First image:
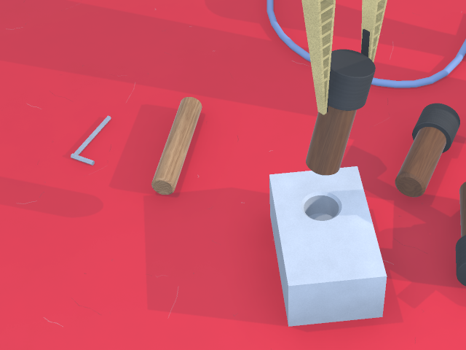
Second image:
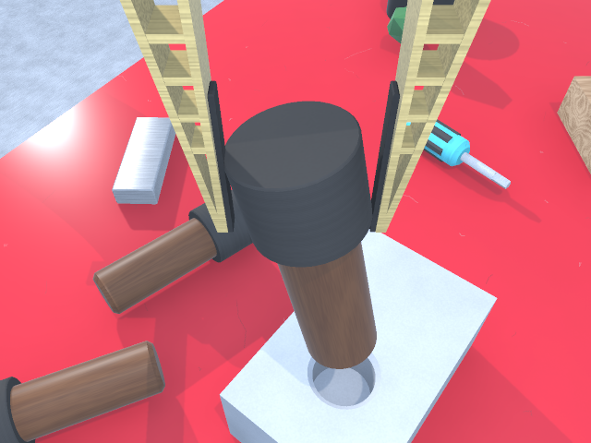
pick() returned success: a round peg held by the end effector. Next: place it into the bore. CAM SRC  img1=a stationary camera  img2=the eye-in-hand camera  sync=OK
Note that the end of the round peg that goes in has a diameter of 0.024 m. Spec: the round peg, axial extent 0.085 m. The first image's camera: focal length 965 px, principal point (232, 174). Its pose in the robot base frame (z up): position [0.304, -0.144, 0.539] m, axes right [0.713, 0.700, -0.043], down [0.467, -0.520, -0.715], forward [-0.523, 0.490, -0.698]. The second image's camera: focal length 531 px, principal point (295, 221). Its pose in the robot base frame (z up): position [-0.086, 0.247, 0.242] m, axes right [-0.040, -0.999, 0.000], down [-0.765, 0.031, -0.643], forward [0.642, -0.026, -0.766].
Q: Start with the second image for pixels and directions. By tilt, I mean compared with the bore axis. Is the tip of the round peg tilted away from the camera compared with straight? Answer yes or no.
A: no
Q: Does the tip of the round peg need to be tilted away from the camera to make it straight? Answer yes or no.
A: yes
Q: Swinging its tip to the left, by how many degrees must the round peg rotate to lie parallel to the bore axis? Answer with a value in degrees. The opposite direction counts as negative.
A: 12.1
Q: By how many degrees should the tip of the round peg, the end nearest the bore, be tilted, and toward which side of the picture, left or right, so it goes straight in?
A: 12.1° to the left
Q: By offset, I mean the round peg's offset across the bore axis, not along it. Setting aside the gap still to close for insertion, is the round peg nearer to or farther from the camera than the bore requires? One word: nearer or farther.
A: nearer
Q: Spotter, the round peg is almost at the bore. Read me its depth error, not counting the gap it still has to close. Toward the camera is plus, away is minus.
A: +4.1 mm
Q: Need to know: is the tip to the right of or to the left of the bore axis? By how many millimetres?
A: 2.7 mm left
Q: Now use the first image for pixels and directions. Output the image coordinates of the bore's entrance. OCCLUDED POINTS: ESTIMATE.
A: (321, 205)
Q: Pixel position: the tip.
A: (322, 166)
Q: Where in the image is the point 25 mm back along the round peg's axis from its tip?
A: (330, 137)
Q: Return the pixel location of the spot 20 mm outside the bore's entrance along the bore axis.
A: (322, 185)
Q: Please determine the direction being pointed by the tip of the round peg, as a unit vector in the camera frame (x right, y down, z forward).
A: [-0.15, 0.76, 0.63]
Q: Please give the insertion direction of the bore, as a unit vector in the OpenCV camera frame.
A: [0.04, 0.72, 0.70]
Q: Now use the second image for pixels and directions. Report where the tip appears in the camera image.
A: (341, 339)
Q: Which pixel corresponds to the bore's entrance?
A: (344, 372)
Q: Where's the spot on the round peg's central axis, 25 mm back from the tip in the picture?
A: (330, 296)
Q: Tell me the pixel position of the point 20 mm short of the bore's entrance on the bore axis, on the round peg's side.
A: (348, 349)
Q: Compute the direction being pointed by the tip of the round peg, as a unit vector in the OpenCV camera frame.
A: [0.20, 0.69, 0.70]
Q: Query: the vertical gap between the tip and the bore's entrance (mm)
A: 34.3
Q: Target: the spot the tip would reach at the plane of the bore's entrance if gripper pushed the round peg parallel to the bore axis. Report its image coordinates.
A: (335, 381)
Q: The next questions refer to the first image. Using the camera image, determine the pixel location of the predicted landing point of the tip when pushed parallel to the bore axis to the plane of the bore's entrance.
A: (321, 200)
